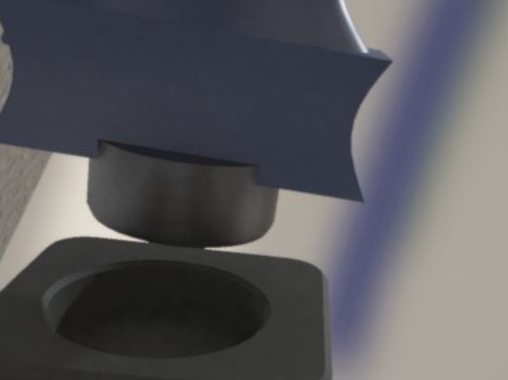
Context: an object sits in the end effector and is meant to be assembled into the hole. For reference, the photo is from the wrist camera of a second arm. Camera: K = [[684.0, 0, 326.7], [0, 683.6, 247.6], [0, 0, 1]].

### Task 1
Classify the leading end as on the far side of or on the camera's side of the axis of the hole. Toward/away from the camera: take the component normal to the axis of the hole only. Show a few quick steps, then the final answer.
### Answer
Leading end at x=182, y=215, hole at x=160, y=301
Gap along the axis ≈ 11.9 mm
Pushed straight in, it lands at x=179, y=279
Its miss has a component of 23.0 px away from the camera
Scale that way ≈ 2.47 px/mm
Offset = 23.0 / 2.47 = 9.3 mm
So: Far side
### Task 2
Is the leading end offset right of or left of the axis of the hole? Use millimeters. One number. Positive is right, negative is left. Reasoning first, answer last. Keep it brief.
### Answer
Leading end at x=182, y=215, hole at x=160, y=301
Gap along the axis ≈ 11.9 mm
Pushed straight in, it lands at x=179, y=279
Its miss has a component of 17.8 px right
Scale that way ≈ 6.05 px/mm
Offset = 17.8 / 6.05 = 2.9 mm
So: 2.9
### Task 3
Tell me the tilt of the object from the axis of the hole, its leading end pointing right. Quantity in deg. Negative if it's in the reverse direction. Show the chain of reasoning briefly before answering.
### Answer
Leading end at x=182, y=215
30 mm back along its center line: x=201, y=33
If it were straight, that would be at x=192, y=32
The difference has a component of 9.2 px right
At about 6.59 px/mm, that's 9.2 / 6.59 = 1.4 mm
Its tail end leans asin(1.4 / 30) = 3° that way, so its leading end points left
So: -3
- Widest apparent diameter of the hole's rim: 219 px
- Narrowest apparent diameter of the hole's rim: 93 px
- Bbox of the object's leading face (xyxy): [91, 188, 268, 248]
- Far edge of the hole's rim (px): x=163, y=261
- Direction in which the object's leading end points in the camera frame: [-0.17, 0.92, 0.34]
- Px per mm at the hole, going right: 6.3
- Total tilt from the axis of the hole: 3°
